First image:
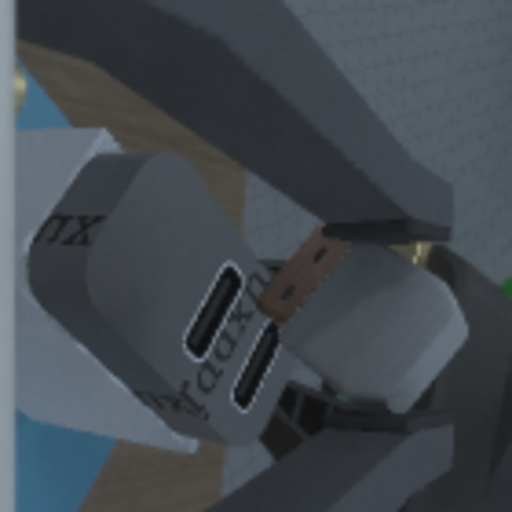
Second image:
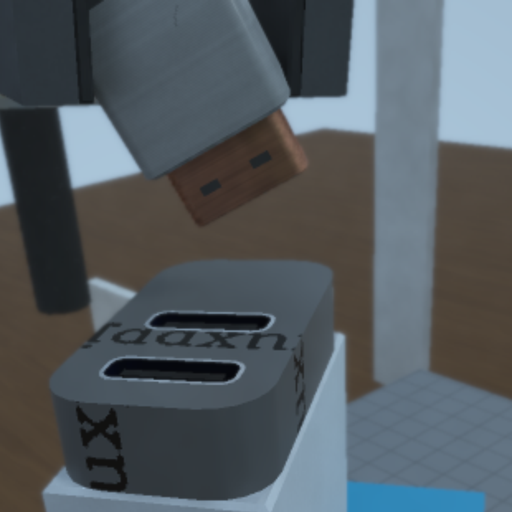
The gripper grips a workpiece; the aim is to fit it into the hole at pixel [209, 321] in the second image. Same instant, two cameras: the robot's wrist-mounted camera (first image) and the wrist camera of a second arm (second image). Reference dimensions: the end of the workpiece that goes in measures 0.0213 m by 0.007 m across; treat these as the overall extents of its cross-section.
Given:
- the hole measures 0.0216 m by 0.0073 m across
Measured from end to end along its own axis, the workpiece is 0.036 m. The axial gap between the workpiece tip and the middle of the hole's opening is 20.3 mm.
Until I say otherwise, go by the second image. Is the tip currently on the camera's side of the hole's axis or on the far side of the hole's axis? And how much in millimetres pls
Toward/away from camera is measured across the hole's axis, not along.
far side, 4.2 mm
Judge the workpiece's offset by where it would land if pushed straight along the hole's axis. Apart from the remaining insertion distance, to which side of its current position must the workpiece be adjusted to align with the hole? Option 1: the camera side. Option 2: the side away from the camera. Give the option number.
1
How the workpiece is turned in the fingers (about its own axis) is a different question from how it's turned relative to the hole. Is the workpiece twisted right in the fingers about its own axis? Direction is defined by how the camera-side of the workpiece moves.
no
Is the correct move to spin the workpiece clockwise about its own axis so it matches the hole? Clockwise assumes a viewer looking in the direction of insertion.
yes
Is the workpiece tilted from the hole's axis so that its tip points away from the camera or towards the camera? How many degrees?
away, 1.4 degrees
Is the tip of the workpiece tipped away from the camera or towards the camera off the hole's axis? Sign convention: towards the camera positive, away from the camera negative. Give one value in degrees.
-1.4
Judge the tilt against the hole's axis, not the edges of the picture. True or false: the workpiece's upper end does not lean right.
true
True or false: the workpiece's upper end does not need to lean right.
false
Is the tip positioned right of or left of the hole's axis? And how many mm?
right, 9.0 mm
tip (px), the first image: [294, 269]
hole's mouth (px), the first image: [214, 311]
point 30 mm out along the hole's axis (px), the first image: [335, 324]
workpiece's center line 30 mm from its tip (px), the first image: [403, 347]
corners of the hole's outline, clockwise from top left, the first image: [228, 260], [244, 281], [200, 363], [181, 343]
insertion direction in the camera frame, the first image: [-0.86, -0.10, 0.50]
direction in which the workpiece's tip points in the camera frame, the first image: [-0.69, -0.50, 0.53]
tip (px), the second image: [252, 194]
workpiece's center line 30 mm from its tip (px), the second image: [155, 22]
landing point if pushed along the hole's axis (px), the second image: [259, 308]
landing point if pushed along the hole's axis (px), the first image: [214, 263]
